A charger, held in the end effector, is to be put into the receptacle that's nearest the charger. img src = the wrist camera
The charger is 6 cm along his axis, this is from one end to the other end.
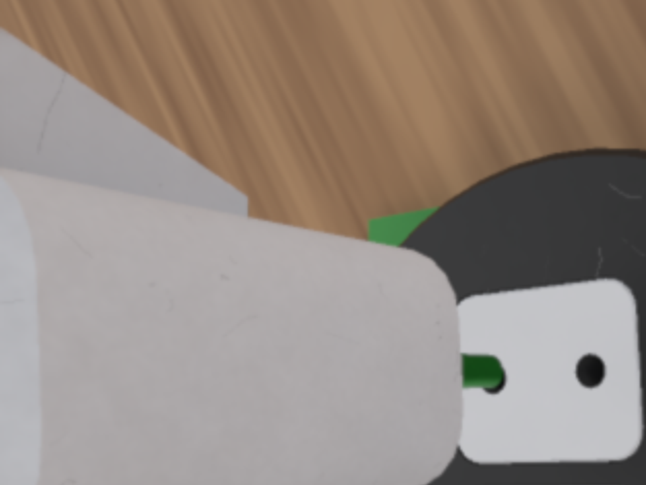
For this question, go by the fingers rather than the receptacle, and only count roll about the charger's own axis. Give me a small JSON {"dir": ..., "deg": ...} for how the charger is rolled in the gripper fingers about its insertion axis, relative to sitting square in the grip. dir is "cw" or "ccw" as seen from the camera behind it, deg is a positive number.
{"dir": "ccw", "deg": 4}

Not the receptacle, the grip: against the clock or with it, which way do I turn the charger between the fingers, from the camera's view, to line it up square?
with
